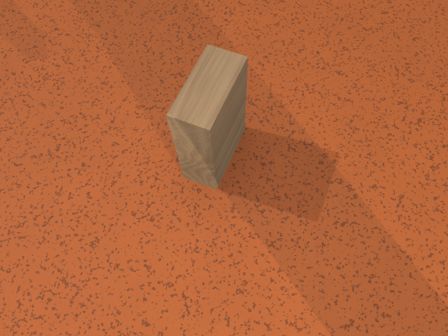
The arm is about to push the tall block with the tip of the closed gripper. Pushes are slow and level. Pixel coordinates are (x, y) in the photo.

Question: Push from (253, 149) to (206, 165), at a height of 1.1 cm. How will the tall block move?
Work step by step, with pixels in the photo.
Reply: In the photo, it goes mostly left.
The center of mass is at (212, 123). Projected to the push's height, it's at (214, 145).
The push's line passes below the center of mass.
Pushing left, below the center of mass, turns it clockwise.
Answer: It slides, and turns clockwise by about 30° (seen from above).
